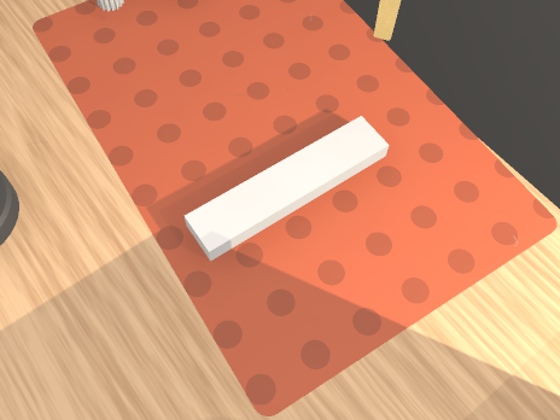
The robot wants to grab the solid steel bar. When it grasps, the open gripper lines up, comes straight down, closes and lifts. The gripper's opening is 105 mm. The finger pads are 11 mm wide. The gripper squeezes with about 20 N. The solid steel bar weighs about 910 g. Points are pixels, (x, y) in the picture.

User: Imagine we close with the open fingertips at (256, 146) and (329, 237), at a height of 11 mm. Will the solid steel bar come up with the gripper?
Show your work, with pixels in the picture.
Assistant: Way in: clear.
The fingers overlap it by 6 mm from their tips.
Width at the pads: 37 mm
Once gripped, the pads press on it head-on.
Weight: about 910 g
Center of mass: (290, 184), 3 mm horizontally from the middle of where it's gripped
The pads can hold that.
Answer: Yes
